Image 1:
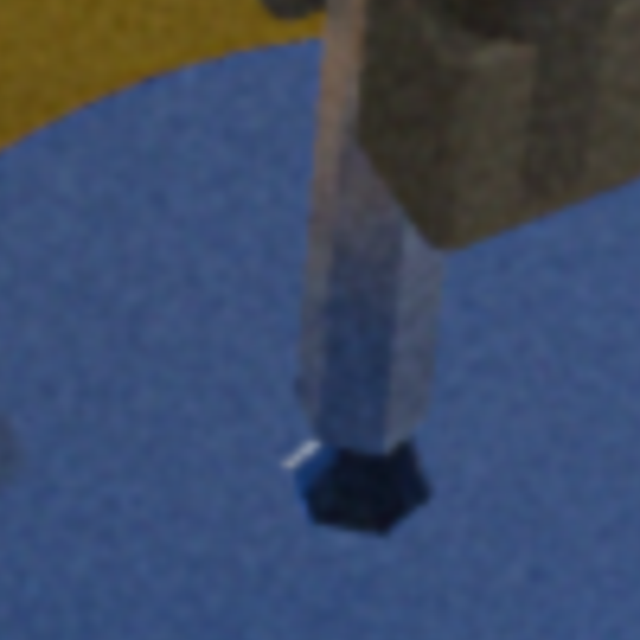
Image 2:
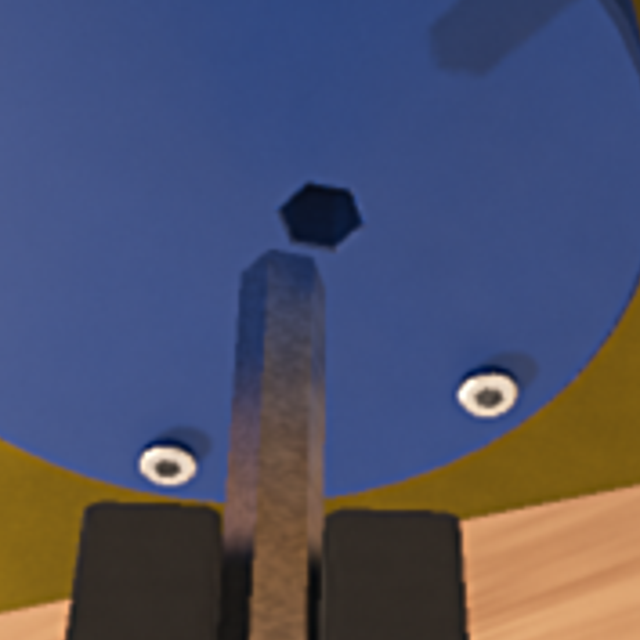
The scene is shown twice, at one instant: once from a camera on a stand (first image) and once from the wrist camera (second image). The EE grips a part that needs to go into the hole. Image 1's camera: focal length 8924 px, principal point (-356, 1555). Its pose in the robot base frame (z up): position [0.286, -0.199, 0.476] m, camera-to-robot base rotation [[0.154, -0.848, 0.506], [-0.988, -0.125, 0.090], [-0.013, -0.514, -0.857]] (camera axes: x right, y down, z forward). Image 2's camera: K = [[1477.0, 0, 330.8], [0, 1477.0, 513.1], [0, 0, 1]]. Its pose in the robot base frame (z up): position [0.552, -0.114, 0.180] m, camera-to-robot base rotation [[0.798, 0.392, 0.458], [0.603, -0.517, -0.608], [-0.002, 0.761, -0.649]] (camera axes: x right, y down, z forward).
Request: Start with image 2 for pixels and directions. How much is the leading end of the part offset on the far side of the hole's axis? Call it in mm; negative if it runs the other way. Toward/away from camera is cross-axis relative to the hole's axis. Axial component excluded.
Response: -2.5

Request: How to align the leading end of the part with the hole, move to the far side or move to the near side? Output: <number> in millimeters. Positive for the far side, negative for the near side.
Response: 2.5
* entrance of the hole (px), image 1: (360, 478)
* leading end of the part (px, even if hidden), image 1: (361, 408)
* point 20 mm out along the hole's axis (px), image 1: (380, 255)
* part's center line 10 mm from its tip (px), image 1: (372, 295)
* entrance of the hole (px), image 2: (322, 218)
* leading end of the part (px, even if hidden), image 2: (283, 278)
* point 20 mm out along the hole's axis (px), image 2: (320, 364)
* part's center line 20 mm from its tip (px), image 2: (277, 442)
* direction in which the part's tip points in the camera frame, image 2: [0.00, -0.76, 0.65]
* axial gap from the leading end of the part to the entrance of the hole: 11.8 mm
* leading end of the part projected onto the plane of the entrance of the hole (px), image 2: (286, 195)
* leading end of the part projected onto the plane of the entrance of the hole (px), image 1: (350, 536)
